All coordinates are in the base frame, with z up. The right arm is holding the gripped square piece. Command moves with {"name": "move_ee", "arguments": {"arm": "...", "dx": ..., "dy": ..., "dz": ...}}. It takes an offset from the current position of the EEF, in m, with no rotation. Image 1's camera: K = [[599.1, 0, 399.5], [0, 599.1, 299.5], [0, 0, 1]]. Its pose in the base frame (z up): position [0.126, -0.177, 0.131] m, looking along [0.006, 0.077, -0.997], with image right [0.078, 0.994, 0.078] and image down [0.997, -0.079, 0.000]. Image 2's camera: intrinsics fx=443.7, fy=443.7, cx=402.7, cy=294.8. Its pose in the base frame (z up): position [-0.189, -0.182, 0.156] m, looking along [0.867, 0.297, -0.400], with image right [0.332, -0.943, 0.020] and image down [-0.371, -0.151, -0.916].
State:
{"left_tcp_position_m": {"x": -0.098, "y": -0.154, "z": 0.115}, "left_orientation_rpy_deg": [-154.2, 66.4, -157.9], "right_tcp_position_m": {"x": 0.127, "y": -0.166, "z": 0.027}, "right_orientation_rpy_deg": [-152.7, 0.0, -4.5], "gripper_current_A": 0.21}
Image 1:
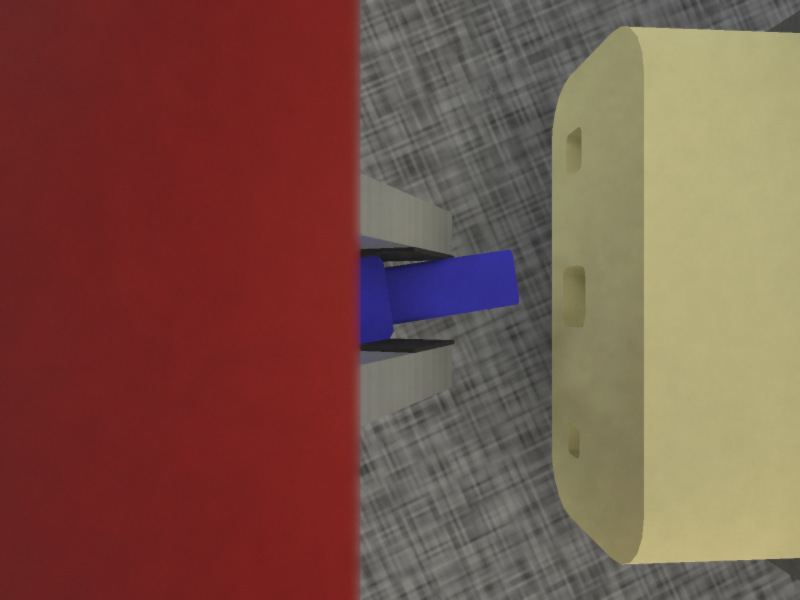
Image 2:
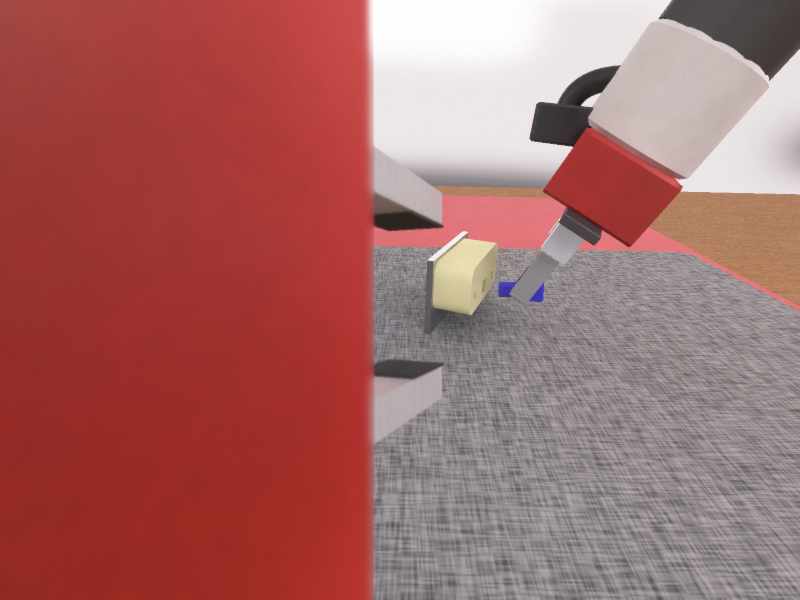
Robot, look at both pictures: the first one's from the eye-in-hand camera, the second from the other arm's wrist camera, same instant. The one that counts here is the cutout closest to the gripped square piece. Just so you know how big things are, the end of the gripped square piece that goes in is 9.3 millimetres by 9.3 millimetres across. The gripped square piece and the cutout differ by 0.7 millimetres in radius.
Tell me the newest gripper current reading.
0.21 A
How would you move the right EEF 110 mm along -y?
{"name": "move_ee", "arguments": {"arm": "right", "dx": 0.000, "dy": -0.110, "dz": 0.000}}
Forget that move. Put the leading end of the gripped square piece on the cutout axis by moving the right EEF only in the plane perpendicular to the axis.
{"name": "move_ee", "arguments": {"arm": "right", "dx": 0.003, "dy": 0.000, "dz": 0.000}}
